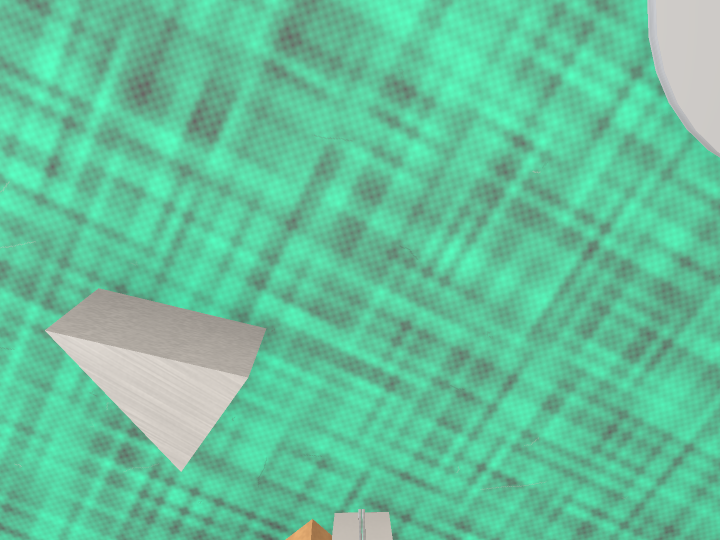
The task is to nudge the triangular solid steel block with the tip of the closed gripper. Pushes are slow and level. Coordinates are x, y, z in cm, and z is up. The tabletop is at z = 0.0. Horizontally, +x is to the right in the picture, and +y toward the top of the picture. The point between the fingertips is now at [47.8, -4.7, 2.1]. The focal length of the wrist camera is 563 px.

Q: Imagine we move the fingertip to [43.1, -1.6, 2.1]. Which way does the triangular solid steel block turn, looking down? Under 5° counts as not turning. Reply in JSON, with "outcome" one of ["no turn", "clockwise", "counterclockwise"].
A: {"outcome": "clockwise"}

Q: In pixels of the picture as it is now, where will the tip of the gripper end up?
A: [173, 428]

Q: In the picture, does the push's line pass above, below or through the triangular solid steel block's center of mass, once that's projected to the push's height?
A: Below it

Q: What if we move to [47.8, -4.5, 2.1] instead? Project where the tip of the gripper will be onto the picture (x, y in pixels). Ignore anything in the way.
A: [361, 520]
